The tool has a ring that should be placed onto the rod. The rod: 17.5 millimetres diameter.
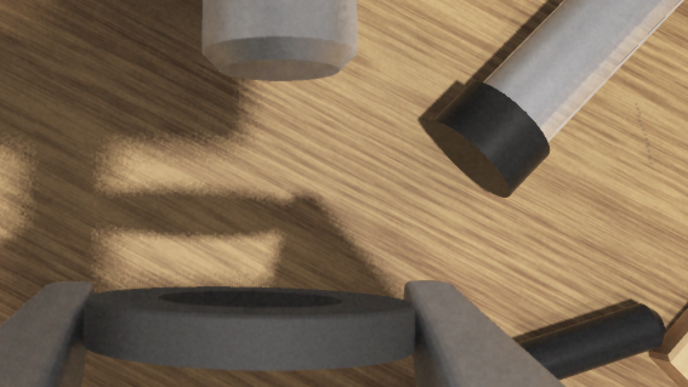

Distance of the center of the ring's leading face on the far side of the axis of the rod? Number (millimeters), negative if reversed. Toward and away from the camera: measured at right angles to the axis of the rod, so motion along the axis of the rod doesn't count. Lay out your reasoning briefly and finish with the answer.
Leading end at [250, 298], rod at [279, 70]
Gap along the axis ≈ 25.1 mm
Pushed straight on, it lands at [252, 68]
Its miss has a component of 1.9 px closer to the camera
Scale that way ≈ 1.64 px/mm
Offset = 1.9 / 1.64 = 1.2 mm
Answer: -1.2
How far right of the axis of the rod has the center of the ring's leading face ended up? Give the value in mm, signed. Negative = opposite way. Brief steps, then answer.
Leading end at [250, 298], rod at [279, 70]
Gap along the axis ≈ 25.1 mm
Pushed straight on, it lands at [252, 68]
Its miss has a component of 27.3 px left
Scale that way ≈ 8.92 px/mm
Offset = 27.3 / 8.92 = 3.1 mm
Answer: -3.1
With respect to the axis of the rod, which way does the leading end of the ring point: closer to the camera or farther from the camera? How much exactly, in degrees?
Closer, 1 deg
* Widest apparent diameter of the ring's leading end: 329 px
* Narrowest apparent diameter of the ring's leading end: 29 px
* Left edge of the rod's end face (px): [219, 70]
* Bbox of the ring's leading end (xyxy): [85, 286, 414, 315]
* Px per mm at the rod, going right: 8.9
